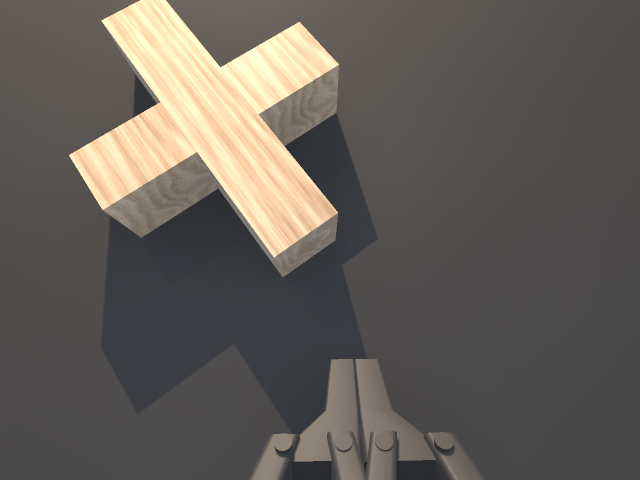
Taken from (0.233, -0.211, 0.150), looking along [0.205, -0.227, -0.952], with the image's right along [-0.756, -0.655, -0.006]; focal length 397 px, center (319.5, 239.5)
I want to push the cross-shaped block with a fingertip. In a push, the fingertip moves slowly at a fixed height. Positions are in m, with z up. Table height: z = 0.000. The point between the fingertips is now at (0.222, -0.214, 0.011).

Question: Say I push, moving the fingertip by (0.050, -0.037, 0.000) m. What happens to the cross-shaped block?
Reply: It slides, and turns counterclockwise by about 10° (seen from above).

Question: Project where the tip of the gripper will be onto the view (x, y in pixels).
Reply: (312, 211)

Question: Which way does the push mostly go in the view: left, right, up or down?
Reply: up

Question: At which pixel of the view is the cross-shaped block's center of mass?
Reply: (219, 131)

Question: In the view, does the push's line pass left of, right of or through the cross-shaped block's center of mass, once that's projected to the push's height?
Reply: Right of it
